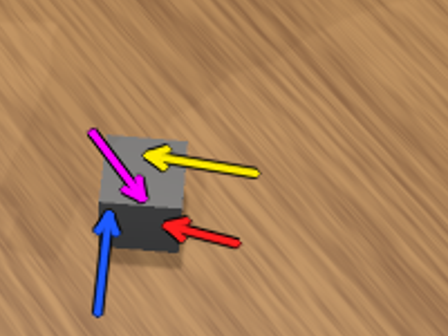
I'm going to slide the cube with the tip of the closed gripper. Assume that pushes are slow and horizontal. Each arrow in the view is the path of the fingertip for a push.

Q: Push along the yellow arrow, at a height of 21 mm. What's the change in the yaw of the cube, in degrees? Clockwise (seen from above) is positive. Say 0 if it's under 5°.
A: -41

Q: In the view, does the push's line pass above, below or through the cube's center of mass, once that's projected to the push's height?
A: Above it

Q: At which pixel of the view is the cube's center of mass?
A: (142, 194)

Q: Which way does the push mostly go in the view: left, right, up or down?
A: left

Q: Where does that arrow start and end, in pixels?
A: From (255, 173) to (147, 155)
